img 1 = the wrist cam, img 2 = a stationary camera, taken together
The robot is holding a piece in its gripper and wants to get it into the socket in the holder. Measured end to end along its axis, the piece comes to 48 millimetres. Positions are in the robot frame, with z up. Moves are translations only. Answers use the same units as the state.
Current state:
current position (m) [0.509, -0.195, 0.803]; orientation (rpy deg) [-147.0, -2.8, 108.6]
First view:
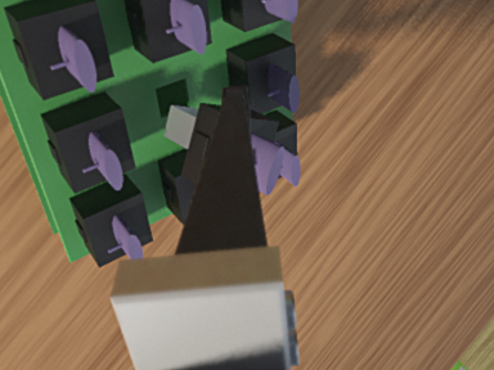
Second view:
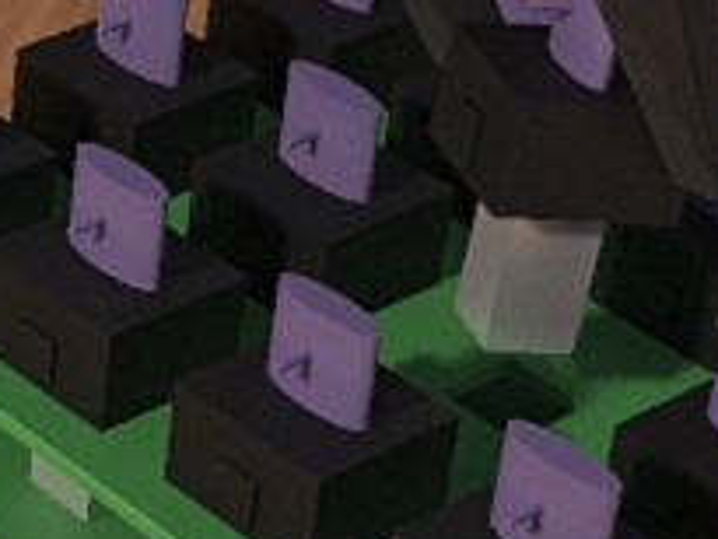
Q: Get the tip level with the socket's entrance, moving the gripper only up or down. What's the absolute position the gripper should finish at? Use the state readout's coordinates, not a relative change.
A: [0.509, -0.195, 0.790]

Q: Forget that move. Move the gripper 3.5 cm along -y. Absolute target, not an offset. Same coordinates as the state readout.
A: [0.509, -0.230, 0.803]
